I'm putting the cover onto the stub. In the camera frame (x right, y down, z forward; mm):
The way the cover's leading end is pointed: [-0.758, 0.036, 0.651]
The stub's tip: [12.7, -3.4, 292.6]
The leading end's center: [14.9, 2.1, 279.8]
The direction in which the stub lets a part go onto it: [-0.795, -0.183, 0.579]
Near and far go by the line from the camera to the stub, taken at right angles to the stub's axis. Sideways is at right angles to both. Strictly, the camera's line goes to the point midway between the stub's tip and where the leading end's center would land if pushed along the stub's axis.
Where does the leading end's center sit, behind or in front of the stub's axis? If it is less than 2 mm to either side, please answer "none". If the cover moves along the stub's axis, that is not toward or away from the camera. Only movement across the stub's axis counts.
in front
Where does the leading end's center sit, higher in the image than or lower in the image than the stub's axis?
lower
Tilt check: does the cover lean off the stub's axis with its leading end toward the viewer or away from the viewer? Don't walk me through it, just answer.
away
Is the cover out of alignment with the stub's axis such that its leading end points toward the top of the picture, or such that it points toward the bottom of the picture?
down
